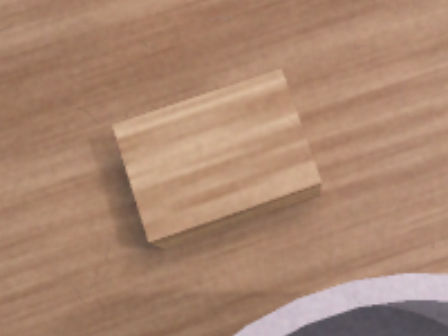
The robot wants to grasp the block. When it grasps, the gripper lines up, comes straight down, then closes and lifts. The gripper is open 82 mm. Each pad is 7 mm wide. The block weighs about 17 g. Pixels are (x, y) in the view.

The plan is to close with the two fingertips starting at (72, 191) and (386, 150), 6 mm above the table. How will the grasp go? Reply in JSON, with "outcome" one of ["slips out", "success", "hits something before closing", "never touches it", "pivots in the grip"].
{"outcome": "success"}
